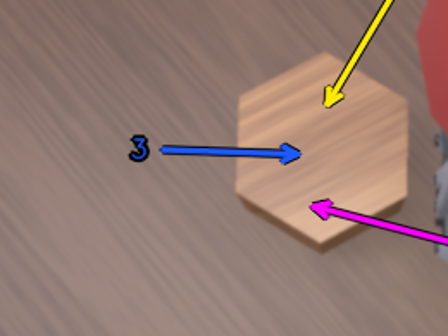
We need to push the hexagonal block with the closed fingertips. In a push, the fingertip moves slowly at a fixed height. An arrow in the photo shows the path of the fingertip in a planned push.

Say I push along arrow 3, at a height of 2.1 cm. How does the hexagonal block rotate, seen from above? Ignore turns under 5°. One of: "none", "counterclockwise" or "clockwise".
none
